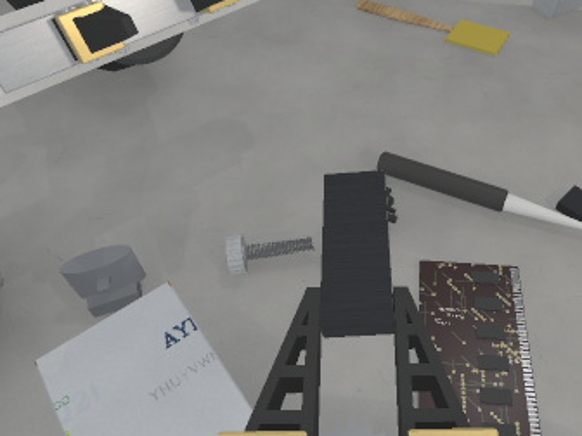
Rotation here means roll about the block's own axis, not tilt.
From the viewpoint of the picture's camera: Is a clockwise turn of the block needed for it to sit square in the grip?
yes
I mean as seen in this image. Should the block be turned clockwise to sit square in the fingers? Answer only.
yes
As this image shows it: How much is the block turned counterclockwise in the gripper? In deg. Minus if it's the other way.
5.0
